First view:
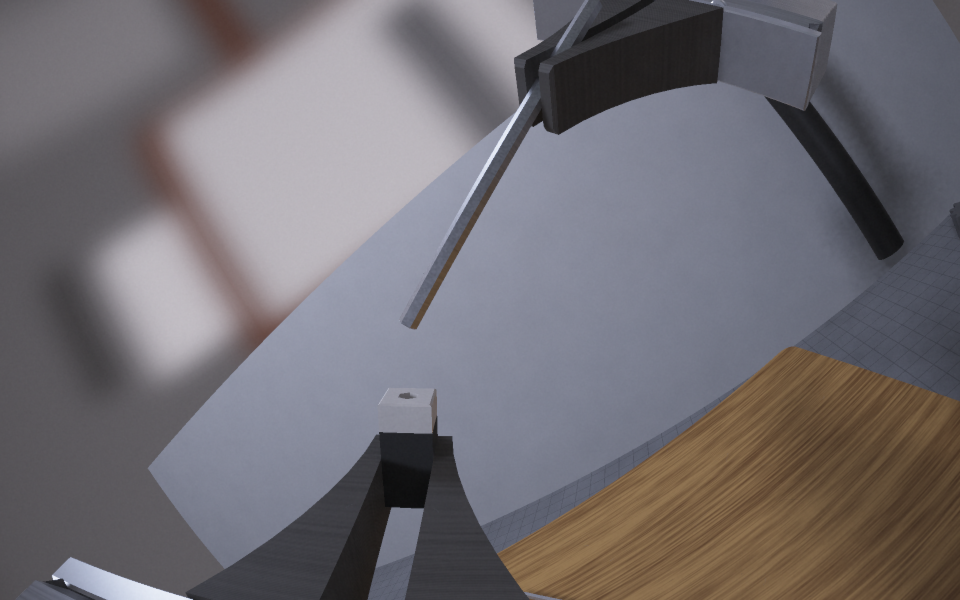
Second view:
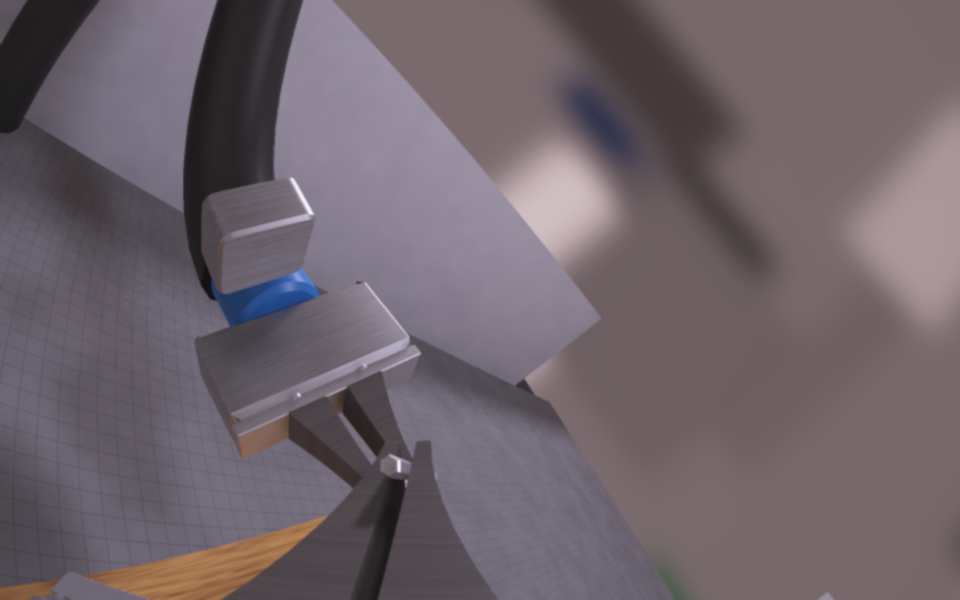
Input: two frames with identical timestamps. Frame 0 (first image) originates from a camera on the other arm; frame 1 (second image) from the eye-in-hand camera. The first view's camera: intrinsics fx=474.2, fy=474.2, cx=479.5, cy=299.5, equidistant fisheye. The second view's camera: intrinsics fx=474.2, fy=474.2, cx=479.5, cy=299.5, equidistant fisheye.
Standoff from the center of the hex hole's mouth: 14.6 mm
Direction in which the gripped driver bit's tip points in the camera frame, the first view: [-0.49, 0.87, 0.07]
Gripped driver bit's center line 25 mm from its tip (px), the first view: (466, 218)
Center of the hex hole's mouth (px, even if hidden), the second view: (417, 485)
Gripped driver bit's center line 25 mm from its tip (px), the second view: (424, 475)
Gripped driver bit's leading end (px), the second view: (432, 477)
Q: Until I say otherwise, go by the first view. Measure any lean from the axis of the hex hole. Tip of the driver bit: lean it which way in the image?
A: Right
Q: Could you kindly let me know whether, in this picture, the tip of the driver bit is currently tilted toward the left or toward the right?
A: The tip is tilted toward the left.
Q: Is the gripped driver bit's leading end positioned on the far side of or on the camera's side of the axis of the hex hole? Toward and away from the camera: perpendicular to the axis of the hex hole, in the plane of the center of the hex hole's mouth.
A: Far side
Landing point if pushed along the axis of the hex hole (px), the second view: (420, 489)
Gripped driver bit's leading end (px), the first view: (407, 325)
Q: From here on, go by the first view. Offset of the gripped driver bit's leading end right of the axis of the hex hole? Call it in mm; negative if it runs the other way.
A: +0.2
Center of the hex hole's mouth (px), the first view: (408, 395)
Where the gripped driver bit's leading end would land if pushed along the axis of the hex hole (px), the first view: (409, 392)
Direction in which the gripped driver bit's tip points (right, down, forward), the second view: [-0.01, 0.38, 0.92]
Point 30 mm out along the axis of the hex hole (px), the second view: (442, 456)
